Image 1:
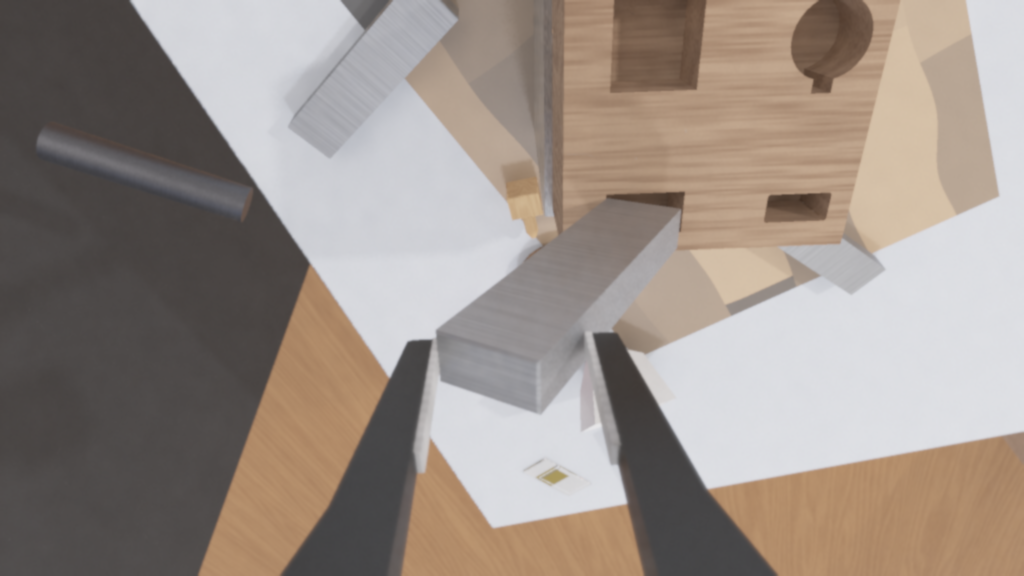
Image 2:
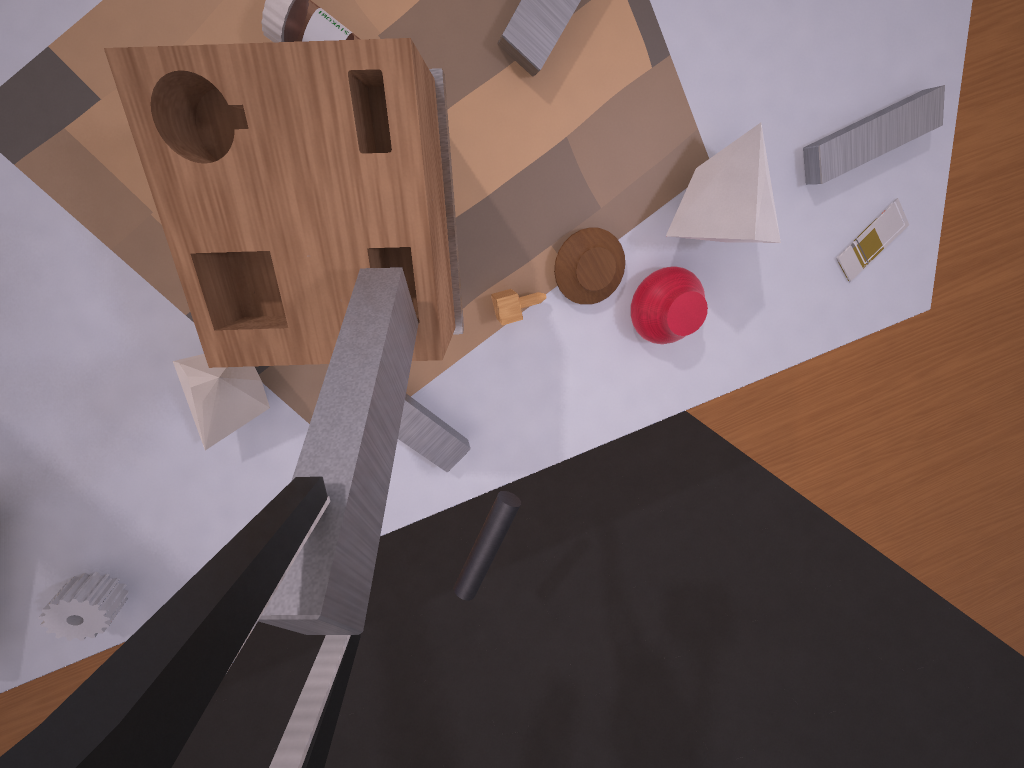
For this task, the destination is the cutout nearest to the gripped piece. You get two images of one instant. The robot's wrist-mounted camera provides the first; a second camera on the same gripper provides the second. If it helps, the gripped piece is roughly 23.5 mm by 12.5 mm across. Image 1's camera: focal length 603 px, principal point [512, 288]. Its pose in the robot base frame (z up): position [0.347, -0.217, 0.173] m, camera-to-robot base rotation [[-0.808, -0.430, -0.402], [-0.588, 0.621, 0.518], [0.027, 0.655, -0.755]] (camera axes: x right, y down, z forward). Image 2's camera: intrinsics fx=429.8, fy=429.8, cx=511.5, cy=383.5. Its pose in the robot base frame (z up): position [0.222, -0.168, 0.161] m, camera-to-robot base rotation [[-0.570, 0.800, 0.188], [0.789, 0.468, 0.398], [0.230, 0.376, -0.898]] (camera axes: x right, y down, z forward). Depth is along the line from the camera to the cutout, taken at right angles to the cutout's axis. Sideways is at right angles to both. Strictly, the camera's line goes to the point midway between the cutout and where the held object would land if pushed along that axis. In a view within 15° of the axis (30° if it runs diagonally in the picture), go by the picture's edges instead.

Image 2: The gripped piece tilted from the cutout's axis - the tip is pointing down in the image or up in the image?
Up
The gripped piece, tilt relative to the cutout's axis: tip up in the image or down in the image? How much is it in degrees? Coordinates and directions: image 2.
Up, 31°
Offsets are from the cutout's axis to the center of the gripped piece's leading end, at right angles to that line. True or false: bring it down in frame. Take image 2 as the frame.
False
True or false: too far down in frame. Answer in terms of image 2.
True
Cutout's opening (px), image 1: [644, 213]
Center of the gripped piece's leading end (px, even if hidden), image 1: [642, 222]
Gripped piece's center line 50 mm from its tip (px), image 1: [575, 286]
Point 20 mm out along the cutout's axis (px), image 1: [658, 238]
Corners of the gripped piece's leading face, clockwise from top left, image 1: [609, 199], [679, 209], [675, 245], [607, 233]
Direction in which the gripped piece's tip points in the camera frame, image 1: [0.50, -0.40, 0.77]
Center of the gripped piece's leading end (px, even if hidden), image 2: [391, 296]
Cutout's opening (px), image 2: [394, 287]
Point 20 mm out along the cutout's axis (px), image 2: [377, 299]
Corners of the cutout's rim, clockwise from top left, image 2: [367, 248], [410, 246], [419, 323], [378, 324]
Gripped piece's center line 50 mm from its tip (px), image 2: [358, 434]
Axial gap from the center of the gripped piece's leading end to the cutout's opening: 6.0 mm
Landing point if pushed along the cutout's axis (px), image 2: [396, 292]
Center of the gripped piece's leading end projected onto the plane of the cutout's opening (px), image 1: [638, 214]
